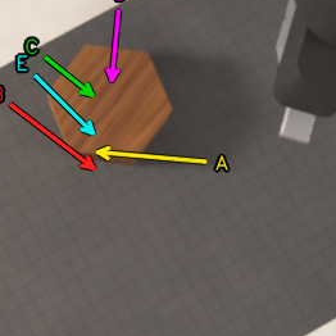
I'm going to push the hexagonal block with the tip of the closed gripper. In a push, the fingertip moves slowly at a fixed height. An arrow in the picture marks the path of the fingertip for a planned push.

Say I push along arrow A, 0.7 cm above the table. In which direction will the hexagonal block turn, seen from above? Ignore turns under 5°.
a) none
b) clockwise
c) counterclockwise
b
